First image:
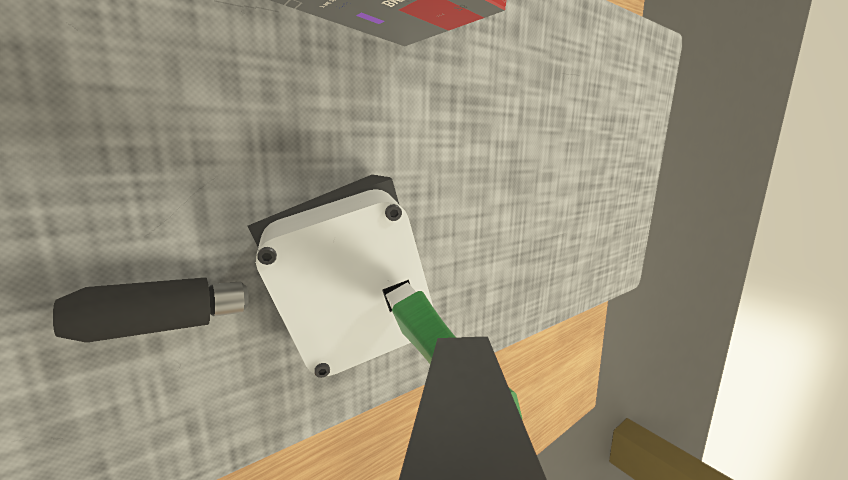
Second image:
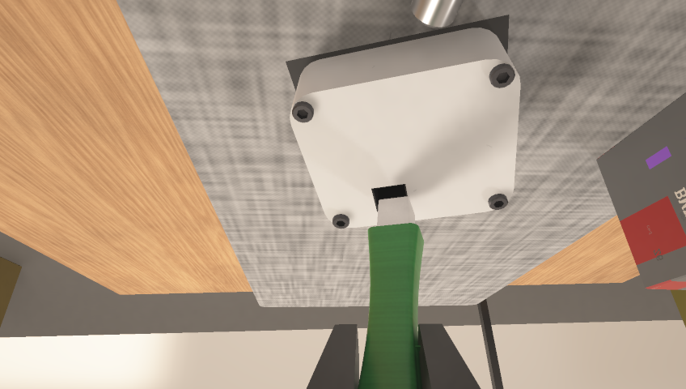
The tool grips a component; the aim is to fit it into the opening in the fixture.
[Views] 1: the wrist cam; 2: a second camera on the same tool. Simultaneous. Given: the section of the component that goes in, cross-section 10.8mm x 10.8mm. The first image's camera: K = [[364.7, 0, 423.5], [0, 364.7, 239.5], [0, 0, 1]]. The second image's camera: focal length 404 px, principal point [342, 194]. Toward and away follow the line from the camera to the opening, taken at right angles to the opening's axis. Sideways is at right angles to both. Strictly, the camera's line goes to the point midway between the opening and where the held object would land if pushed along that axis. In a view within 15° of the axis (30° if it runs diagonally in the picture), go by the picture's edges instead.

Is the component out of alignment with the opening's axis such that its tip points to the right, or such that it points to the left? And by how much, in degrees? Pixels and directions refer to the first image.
7° left
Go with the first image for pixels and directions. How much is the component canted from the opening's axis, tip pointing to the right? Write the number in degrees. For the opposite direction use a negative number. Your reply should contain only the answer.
-7
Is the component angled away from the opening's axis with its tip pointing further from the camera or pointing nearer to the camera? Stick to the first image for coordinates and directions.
nearer
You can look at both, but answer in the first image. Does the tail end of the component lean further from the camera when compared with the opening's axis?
yes
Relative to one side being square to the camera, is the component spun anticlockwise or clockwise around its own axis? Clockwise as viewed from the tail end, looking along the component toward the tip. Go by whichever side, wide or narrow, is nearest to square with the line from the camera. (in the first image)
clockwise
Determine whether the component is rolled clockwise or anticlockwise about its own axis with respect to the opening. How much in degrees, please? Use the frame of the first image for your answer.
5° anticlockwise
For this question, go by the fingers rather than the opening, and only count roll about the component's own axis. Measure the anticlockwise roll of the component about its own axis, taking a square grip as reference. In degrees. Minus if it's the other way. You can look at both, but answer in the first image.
15
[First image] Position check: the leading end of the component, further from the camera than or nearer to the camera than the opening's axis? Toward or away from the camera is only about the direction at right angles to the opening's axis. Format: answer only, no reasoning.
nearer
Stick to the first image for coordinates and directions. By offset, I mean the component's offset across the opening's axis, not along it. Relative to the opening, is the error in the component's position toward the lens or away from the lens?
Toward the lens
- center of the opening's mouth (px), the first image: [399, 296]
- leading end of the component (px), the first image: [400, 297]
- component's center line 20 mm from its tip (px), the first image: [420, 323]
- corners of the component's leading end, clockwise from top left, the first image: [385, 294], [407, 282], [414, 300], [393, 311]
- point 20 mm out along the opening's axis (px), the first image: [411, 320]
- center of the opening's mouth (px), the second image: [390, 198]
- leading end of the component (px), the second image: [397, 206]
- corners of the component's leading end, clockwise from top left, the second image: [379, 199], [408, 196], [413, 213], [386, 216]
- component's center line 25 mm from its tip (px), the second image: [395, 268]
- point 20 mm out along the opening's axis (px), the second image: [392, 239]
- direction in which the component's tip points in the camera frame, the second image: [0.11, -0.79, 0.61]
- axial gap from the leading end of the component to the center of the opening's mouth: 4.7 mm
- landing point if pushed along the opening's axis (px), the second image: [396, 197]
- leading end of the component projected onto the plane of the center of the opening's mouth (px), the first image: [397, 292]
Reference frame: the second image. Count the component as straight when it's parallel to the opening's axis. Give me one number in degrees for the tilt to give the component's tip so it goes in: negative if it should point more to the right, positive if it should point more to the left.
+4°
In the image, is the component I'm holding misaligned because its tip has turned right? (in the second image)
Yes
